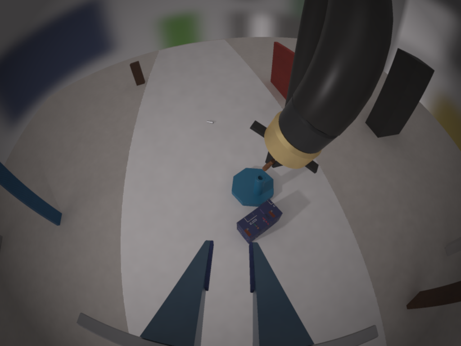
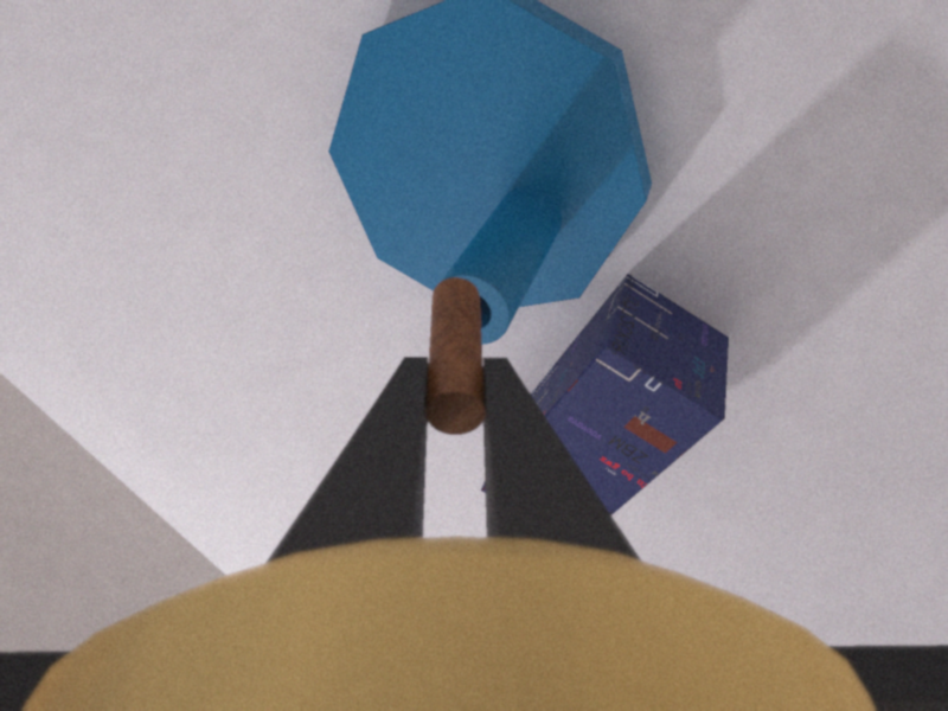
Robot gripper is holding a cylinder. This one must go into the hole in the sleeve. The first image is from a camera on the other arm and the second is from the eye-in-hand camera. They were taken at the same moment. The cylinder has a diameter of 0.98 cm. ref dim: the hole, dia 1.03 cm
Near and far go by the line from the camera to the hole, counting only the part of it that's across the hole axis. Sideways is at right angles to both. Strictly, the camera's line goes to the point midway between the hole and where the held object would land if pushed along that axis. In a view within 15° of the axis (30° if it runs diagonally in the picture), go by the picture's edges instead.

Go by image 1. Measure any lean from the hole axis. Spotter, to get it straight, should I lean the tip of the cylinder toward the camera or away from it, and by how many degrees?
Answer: Toward the camera, 6°
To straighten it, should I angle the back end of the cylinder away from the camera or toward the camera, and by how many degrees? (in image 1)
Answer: Away from the camera, 6 degrees
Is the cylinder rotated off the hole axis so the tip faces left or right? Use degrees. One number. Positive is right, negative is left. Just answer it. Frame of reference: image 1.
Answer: -19
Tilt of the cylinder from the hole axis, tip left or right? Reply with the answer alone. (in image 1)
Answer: Left
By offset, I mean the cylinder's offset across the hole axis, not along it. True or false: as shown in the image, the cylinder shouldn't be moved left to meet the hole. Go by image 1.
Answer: False
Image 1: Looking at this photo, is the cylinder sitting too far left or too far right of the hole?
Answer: It's sitting too far right.
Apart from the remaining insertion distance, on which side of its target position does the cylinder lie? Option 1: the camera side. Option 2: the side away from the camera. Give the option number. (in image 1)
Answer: 2
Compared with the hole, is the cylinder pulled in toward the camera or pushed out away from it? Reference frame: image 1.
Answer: Pushed out
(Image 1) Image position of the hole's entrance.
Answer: (260, 177)
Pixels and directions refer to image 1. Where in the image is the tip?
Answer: (264, 168)
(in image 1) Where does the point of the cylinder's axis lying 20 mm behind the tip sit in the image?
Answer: (269, 164)
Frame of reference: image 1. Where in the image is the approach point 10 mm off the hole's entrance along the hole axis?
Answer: (261, 174)
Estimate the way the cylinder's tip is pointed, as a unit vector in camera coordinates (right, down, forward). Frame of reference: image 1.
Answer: [-0.25, 0.40, 0.88]
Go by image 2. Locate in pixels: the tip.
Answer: (455, 297)
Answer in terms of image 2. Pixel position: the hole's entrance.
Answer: (470, 311)
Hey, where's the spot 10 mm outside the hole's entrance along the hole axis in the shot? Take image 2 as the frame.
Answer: (456, 334)
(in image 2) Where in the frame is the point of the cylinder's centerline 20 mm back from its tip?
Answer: (455, 358)
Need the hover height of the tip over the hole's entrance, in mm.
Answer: 14.4
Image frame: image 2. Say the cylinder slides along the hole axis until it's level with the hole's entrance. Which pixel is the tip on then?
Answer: (477, 265)
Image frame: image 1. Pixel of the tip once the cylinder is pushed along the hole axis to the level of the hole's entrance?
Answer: (263, 173)
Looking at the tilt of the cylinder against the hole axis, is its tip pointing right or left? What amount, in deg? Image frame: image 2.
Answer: 18° left
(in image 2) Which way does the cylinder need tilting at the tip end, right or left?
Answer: Right
